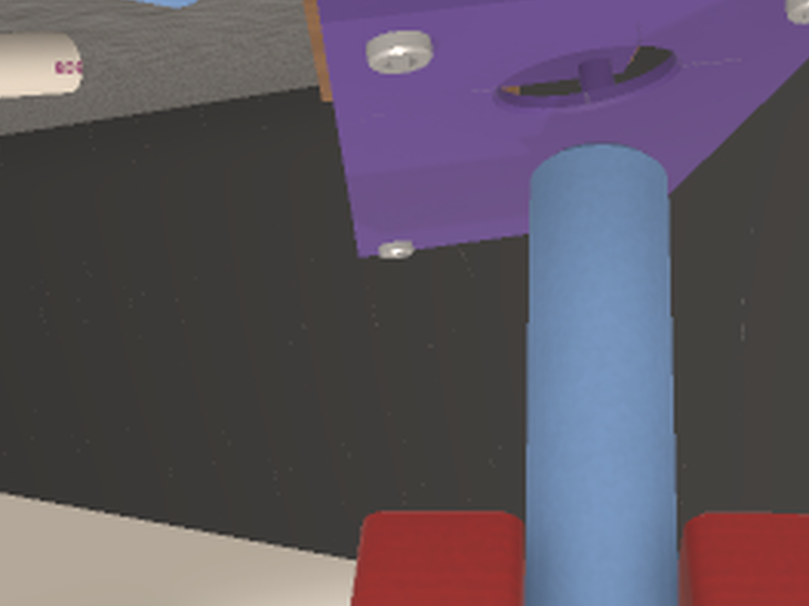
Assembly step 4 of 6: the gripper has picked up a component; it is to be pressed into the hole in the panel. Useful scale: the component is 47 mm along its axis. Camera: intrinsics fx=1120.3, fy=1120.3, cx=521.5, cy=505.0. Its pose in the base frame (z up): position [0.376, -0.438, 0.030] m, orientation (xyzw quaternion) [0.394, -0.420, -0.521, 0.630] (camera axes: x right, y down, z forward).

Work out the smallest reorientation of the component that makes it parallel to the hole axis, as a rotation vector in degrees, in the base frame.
[10, -19, -3]
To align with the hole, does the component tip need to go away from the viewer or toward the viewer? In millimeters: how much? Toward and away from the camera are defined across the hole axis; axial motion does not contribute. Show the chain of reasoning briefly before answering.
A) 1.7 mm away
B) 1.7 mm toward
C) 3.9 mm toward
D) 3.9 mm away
Leading end at [598, 177], hole at [587, 83]
Gap along the axis ≈ 8.1 mm
Pushed straight in, it lands at [585, 89]
Its miss has a component of 5.7 px away from the viewer
Scale that way ≈ 3.31 px/mm
Offset = 5.7 / 3.31 = 1.7 mm
=> B
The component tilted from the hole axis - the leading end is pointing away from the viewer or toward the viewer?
Away
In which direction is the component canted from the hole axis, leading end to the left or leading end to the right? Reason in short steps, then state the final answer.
Leading end at [598, 177]
30 mm back along its center line: [600, 486]
If it were straight, that would be at [647, 496]
The difference has a component of 42.3 px to the left
At about 11.21 px/mm, that's 42.3 / 11.21 = 3.8 mm
Its tail end leans asin(3.8 / 30) = 7° that way, so its leading end points to the right
=> Right
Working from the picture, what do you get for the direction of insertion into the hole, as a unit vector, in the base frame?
[-0.29, 0.01, -0.96]
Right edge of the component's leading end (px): [657, 172]
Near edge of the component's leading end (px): [596, 142]
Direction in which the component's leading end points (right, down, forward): [0.01, -0.96, 0.28]
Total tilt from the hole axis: 22 degrees
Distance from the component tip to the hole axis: 1.7 mm
